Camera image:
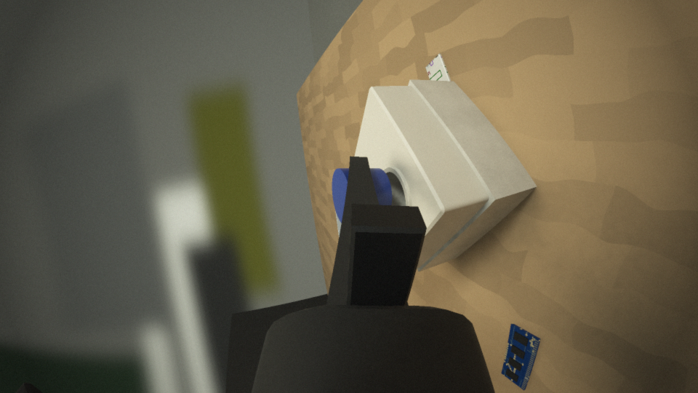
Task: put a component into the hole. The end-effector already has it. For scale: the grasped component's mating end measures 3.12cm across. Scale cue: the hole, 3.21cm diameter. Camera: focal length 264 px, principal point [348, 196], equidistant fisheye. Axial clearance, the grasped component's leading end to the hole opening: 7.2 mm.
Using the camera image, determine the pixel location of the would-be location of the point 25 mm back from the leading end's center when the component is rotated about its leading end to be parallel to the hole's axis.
[340, 199]
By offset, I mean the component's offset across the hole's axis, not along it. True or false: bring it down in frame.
True
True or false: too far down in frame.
False
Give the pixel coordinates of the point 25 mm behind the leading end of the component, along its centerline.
[341, 197]
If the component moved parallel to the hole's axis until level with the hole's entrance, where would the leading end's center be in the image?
[391, 189]
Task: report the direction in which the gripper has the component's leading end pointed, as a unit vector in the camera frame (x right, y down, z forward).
[0.93, -0.14, 0.34]
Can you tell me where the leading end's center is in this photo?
[380, 191]
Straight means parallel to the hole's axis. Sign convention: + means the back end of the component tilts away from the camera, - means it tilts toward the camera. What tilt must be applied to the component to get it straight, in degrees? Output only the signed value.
+4
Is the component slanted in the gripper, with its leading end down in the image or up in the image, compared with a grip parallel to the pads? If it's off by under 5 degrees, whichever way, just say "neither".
neither
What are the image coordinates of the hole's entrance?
[392, 197]
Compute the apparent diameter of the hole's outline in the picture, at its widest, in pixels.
52 px
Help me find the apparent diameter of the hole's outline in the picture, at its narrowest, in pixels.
22 px
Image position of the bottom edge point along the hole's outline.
[397, 223]
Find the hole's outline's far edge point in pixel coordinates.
[382, 199]
